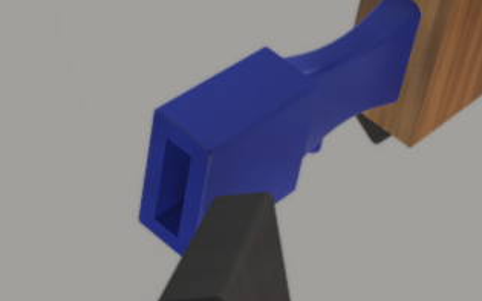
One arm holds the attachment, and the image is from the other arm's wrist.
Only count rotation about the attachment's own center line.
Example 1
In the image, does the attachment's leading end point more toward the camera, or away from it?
Toward
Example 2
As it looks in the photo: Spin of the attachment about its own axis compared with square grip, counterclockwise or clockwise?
Counterclockwise
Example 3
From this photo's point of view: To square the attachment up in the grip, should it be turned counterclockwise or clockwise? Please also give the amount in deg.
Clockwise, 29 degrees
